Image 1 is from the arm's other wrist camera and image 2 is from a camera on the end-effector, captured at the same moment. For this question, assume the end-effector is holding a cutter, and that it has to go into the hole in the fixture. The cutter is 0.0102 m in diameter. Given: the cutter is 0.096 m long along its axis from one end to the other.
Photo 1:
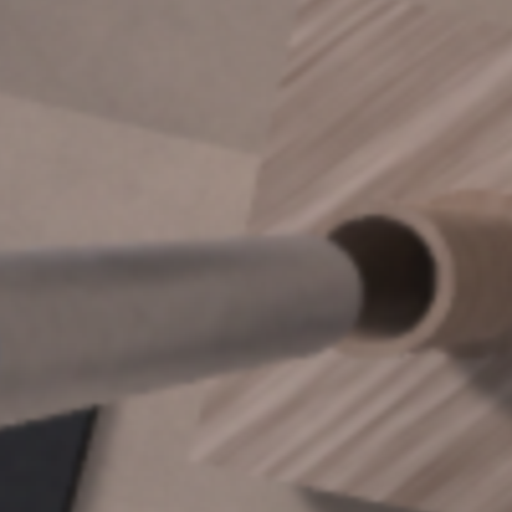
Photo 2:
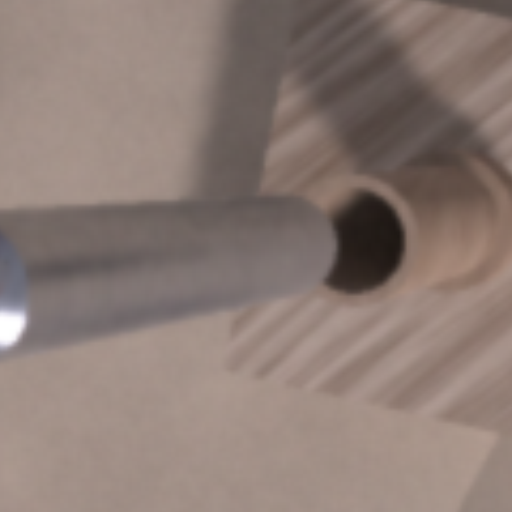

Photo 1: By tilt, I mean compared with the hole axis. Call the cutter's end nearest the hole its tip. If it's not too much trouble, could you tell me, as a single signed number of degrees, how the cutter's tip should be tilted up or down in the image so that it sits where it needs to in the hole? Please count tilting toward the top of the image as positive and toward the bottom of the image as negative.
-2°
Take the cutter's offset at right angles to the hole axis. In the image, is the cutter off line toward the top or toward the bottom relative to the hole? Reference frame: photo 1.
Toward the bottom
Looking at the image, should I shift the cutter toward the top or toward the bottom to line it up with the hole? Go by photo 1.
Shift it toward the top of the image.
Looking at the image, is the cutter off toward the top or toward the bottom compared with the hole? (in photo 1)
It's off toward the bottom of the image.
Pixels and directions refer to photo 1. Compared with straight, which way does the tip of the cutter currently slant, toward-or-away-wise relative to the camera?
Toward the camera
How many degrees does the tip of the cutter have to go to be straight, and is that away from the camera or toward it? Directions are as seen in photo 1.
2°, away from the camera
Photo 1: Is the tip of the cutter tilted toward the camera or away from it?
toward
